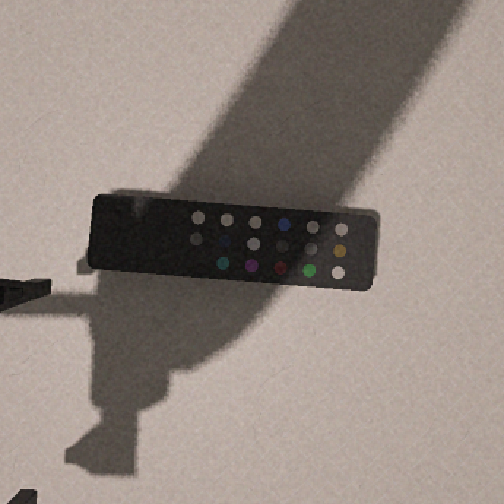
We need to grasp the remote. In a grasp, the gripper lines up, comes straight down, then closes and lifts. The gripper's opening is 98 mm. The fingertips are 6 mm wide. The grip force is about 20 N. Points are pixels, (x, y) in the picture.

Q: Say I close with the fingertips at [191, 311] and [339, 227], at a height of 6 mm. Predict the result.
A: A finger hits the remote on the way in.
